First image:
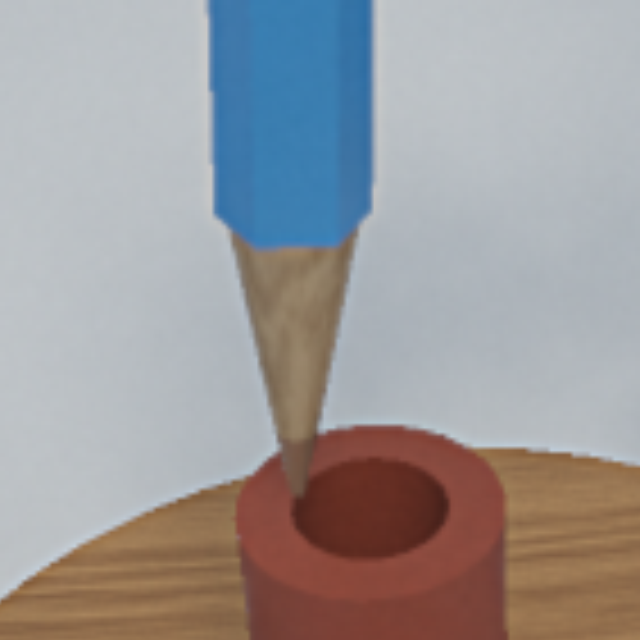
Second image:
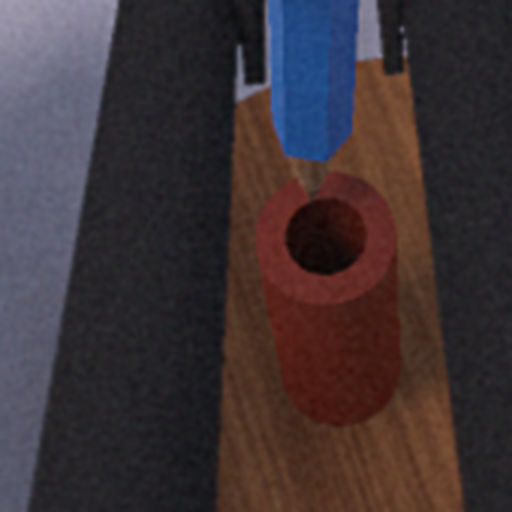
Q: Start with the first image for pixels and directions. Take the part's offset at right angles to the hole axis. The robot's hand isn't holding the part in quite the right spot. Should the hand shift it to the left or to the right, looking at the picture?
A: It should shift it to the right.
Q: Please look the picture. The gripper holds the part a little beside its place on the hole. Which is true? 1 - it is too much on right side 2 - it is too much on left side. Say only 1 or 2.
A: 2
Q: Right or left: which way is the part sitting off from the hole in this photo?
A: left
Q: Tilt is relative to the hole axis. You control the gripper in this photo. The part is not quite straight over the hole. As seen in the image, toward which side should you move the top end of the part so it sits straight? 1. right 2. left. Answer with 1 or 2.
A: 2
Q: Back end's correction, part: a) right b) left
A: b
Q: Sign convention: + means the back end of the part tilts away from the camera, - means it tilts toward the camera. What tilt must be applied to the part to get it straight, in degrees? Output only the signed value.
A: -2.5
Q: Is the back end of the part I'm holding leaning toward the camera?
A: No.
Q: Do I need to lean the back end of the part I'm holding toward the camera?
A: Yes.
